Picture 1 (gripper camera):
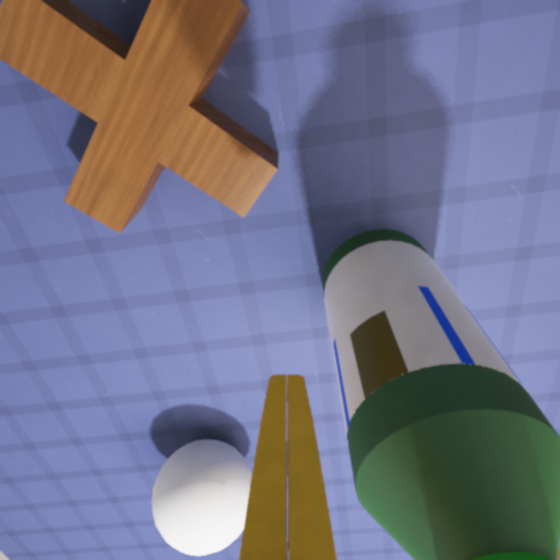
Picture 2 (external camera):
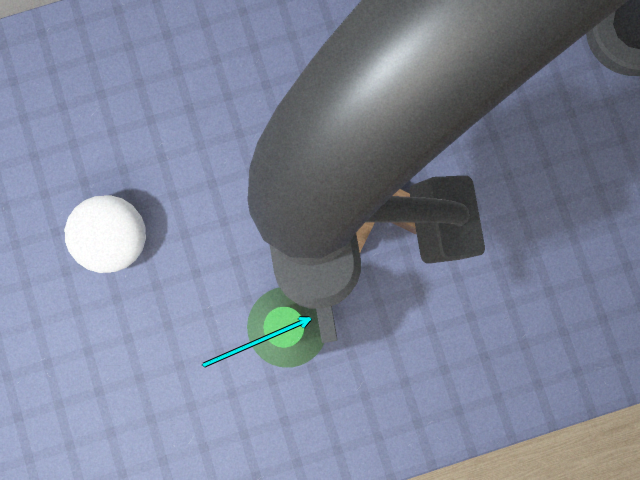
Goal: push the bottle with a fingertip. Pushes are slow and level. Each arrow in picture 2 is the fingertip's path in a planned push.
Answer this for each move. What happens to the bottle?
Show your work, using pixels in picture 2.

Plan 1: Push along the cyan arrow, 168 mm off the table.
Center of mass: [290, 326]
Path: [204, 364] to [309, 319]
The push is 168 mm up, and the edge of the base is 31 mm past the center of mass.
Tipping takes table friction over about 0.2, and most tables have more.
Answer: It starts to tip over.
